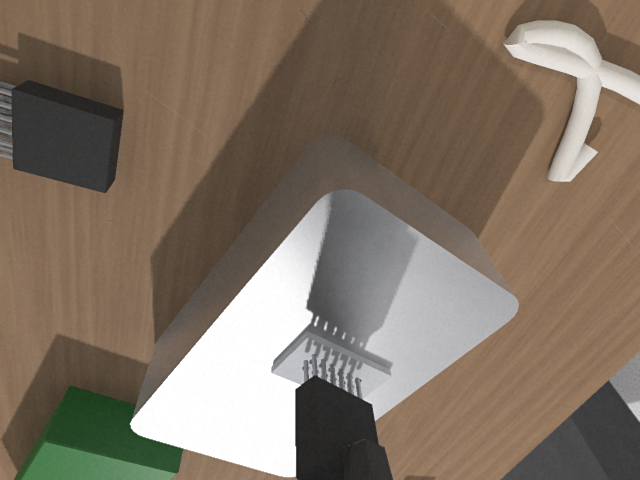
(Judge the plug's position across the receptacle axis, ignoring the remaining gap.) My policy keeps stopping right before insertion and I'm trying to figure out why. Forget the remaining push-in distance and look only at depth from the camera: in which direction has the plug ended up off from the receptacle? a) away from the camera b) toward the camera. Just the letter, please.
b

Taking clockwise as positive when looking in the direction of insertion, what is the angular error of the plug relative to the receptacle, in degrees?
5°
